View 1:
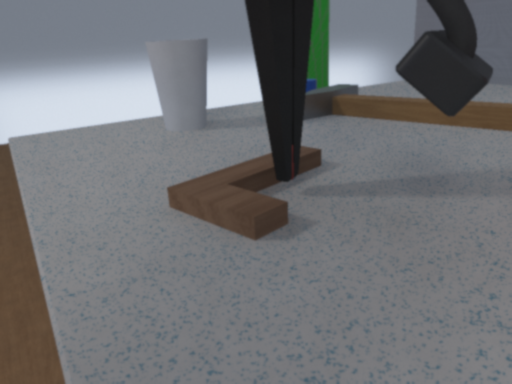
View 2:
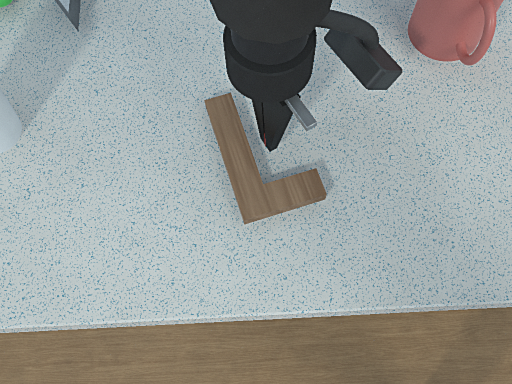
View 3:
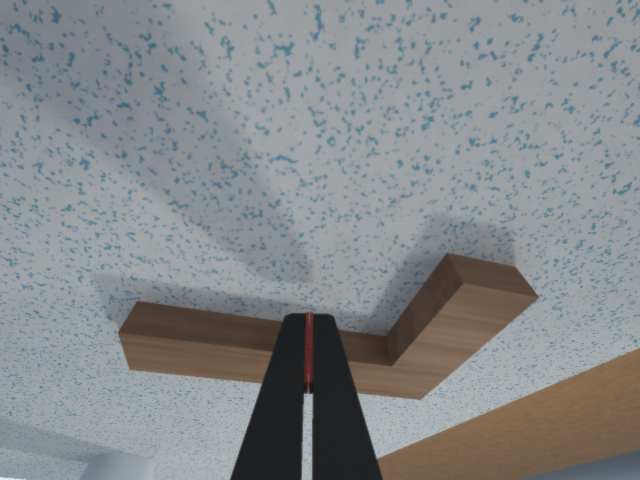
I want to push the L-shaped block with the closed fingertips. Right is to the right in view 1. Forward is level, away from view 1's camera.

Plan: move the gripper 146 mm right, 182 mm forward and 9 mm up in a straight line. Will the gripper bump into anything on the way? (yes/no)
no
